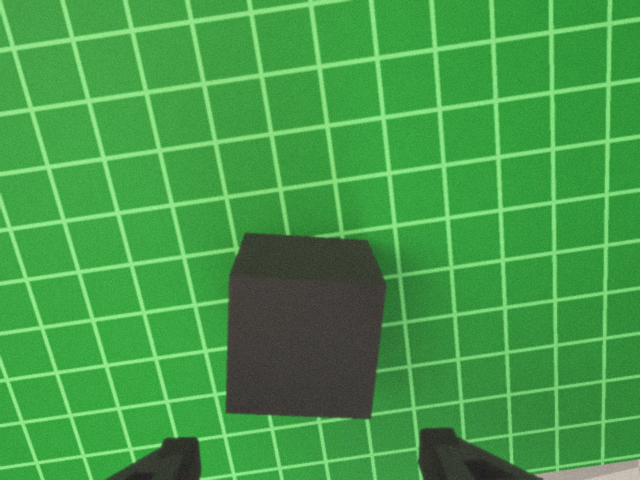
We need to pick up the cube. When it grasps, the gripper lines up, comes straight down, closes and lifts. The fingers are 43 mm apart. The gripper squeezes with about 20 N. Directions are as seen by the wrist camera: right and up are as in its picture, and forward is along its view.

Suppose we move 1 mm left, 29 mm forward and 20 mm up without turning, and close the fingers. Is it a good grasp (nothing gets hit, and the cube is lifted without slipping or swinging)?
Yes

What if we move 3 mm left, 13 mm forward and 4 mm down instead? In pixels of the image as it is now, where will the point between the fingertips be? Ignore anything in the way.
[298, 447]

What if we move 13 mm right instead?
[377, 450]

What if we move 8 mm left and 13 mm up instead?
[269, 387]
